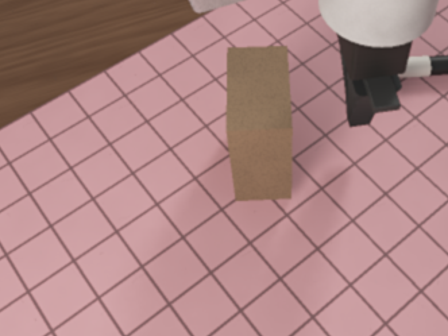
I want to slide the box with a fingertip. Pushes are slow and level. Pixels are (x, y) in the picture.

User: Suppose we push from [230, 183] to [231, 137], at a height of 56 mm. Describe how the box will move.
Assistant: It slides, and turns clockwise by about 20° (seen from above).
